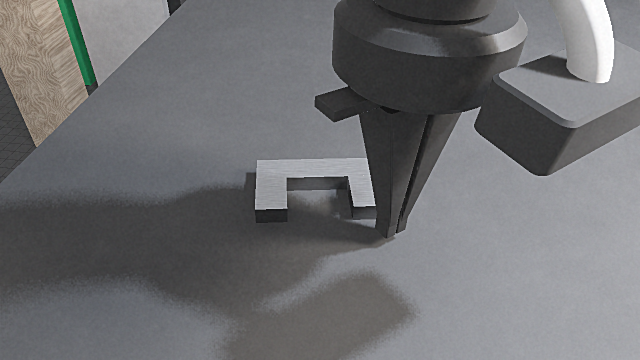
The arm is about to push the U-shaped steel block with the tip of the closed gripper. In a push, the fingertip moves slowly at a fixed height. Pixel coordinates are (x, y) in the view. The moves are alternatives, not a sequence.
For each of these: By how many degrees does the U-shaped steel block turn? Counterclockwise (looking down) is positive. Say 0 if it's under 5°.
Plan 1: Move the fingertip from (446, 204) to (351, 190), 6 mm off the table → 0
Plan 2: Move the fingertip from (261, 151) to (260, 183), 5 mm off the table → 21
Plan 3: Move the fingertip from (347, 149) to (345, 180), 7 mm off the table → -25
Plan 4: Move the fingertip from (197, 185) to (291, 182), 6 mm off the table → 0
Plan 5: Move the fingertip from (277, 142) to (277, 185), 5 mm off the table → 26
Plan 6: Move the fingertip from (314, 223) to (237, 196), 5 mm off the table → -41
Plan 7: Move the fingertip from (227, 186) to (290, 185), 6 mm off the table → 0
